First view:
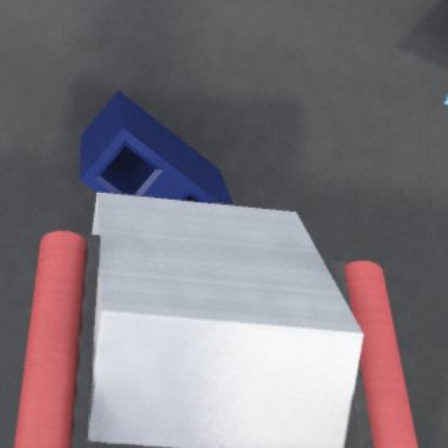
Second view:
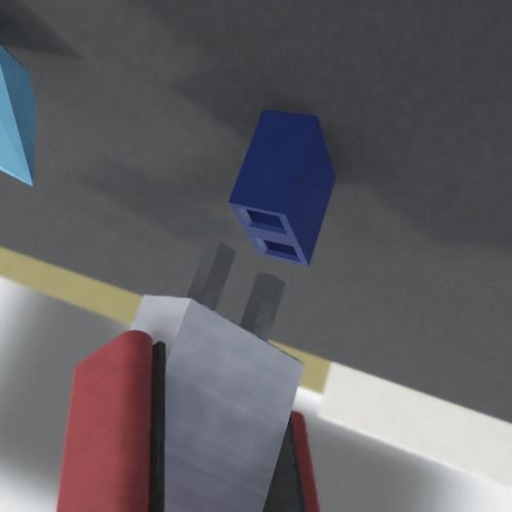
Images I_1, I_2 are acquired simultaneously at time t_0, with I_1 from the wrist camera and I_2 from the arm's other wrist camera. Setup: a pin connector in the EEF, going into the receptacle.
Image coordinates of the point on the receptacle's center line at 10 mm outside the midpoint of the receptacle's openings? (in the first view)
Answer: (166, 230)
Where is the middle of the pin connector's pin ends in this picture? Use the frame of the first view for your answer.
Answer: (180, 211)
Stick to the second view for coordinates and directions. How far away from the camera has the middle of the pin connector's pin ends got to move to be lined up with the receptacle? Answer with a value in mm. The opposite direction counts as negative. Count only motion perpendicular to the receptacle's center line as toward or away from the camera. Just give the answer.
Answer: 0.5
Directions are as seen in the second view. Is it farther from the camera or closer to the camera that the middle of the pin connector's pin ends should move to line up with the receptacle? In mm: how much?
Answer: 0.5 mm farther
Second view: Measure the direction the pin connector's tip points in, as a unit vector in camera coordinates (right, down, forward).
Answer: [0.37, -0.84, 0.40]
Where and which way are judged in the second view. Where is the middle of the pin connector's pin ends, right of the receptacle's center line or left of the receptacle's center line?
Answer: left
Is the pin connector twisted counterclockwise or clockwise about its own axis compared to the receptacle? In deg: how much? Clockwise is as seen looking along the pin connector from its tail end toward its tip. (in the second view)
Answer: 32° counterclockwise
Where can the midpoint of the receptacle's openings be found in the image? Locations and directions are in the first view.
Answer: (160, 199)
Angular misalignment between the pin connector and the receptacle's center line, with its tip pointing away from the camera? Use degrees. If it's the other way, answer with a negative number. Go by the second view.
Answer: 0
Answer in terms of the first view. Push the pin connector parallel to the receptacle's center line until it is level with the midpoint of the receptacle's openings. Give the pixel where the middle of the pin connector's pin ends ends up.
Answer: (175, 193)
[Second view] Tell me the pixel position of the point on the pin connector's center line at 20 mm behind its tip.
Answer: (207, 378)
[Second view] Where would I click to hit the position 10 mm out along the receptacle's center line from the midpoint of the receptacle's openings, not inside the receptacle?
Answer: (252, 289)
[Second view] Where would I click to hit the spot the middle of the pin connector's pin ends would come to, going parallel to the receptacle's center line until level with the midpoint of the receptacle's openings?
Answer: (258, 230)
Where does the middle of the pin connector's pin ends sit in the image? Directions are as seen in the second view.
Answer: (247, 262)
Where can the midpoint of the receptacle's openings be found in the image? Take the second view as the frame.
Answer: (270, 236)
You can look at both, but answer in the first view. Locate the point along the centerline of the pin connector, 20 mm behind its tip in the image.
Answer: (198, 285)
